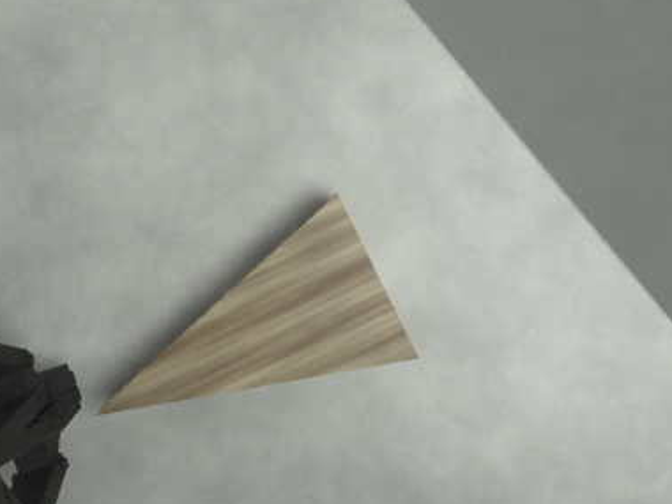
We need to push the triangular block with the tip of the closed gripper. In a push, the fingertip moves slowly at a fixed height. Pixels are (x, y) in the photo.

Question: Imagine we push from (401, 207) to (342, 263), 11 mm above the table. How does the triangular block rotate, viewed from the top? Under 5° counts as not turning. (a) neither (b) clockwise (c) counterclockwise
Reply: a
